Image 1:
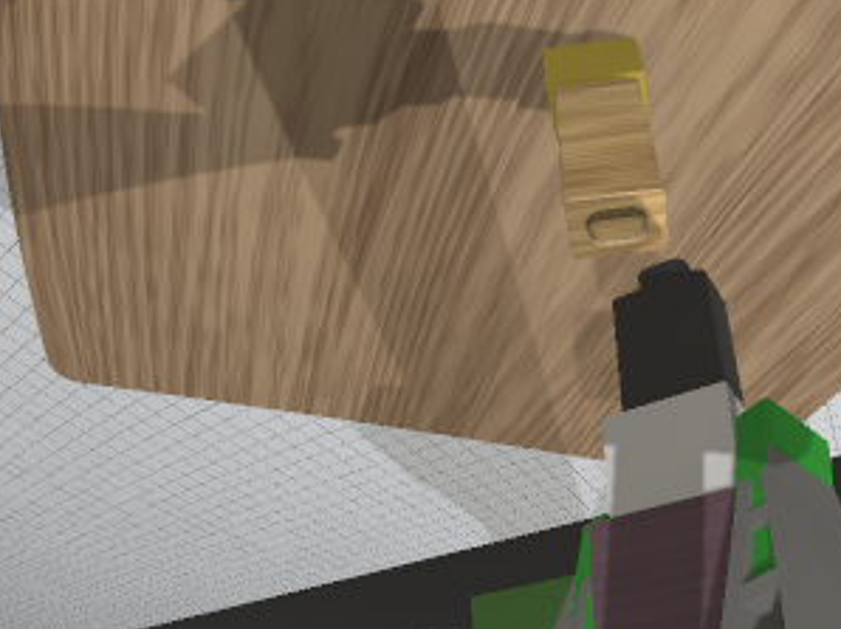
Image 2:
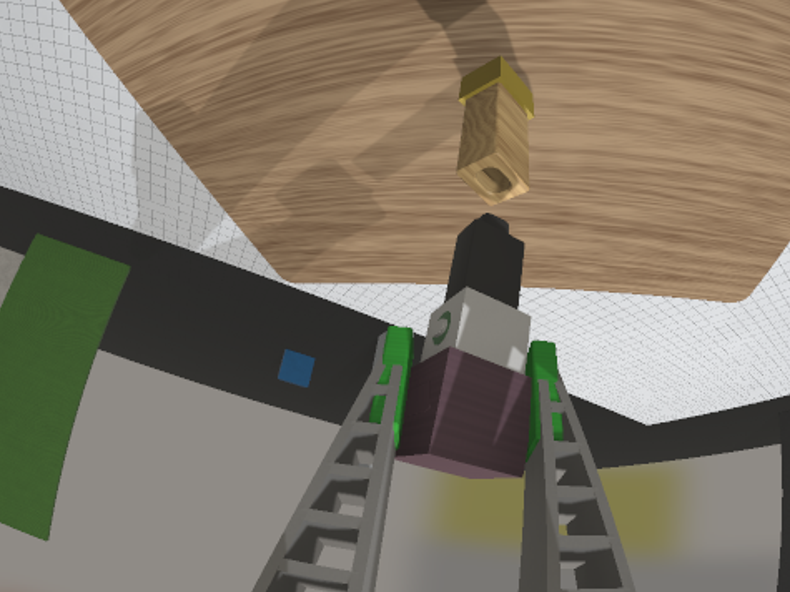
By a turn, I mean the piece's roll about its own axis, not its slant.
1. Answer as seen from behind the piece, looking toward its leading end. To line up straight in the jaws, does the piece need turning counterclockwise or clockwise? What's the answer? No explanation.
counterclockwise
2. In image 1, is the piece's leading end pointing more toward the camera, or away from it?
away
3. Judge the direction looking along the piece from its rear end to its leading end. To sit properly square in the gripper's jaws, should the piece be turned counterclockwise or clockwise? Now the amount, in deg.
counterclockwise, 26°
